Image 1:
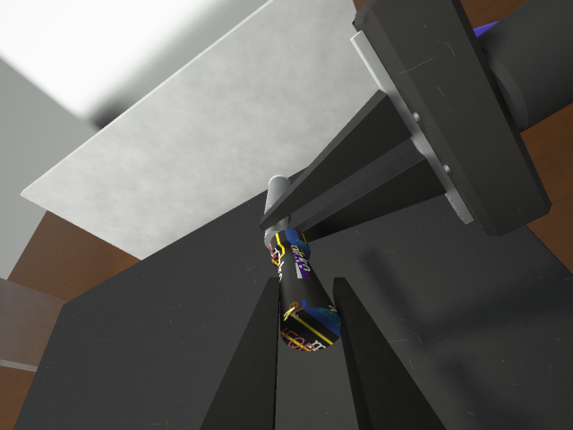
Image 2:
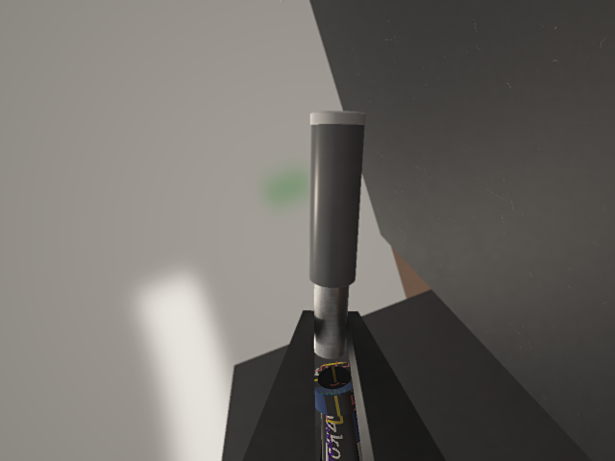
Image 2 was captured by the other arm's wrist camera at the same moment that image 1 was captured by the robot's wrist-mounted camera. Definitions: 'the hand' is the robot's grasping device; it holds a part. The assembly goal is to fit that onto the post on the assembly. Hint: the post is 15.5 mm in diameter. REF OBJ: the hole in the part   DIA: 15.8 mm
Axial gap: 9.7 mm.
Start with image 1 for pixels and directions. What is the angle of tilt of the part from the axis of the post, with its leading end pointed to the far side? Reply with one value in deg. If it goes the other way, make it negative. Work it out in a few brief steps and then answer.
Leading end at (287, 244)
50 mm back along its center line: (306, 307)
If it were straight, that would be at (288, 300)
The difference has a component of 7.5 px to the far side
At about 1.63 px/mm, that's 7.5 / 1.63 = 4.6 mm
Its rear end leans asin(4.6 / 50) = 5° that way, so its leading end points to the near side
So: -5
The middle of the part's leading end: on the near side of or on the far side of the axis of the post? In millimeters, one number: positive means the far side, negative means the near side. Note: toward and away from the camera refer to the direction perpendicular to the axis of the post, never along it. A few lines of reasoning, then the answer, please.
Image 1: leading end at (287, 244), post at (276, 241)
Image 2: leading end at (334, 377), post at (329, 348)
Let g be the gap along the axis, d the offset away from image 1's camera, and s the offset to the right in image 1
s ≈ 7.5 mm
In image 1 it looks 1.6 mm out along the axis: 0.51 g + 0.86 d - 0.03 s = 1.6
In image 2 it looks 12.5 mm out along the axis: 0.8 g - 0.42 d + 0.42 s = 12.5
Solving: g = 9.8 mm, d = -3.7 mm
So: -3.7
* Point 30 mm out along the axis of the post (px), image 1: (274, 268)
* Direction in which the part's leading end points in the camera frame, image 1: [-0.17, -0.52, 0.84]
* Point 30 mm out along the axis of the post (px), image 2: (327, 398)
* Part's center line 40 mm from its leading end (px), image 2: (346, 447)
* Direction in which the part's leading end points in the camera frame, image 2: [-0.17, -0.96, -0.22]
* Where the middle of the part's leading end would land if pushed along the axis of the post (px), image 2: (335, 359)
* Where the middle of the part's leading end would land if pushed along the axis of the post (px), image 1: (287, 236)
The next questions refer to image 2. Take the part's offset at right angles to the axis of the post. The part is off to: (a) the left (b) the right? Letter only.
b
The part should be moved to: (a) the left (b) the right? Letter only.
a
